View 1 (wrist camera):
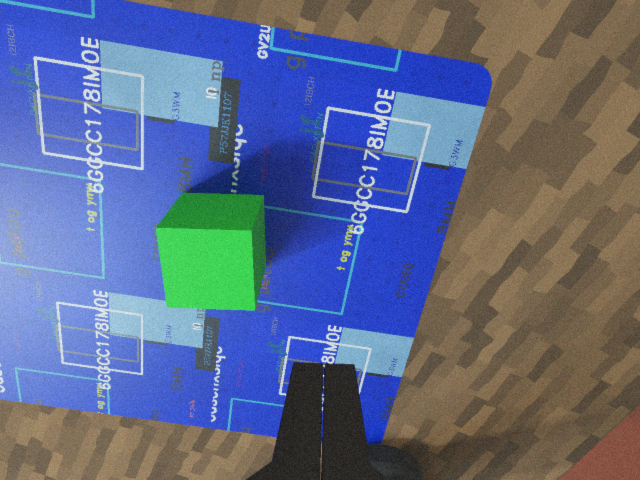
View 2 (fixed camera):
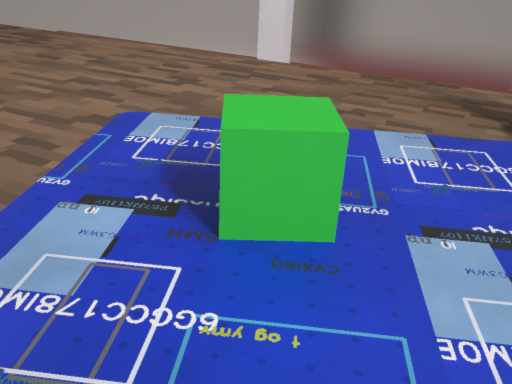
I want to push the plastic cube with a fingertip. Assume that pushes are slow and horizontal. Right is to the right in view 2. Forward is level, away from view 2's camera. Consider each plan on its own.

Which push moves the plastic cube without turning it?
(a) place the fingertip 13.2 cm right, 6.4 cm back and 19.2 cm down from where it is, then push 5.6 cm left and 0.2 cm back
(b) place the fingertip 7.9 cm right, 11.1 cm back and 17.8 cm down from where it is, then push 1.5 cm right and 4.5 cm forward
(a)
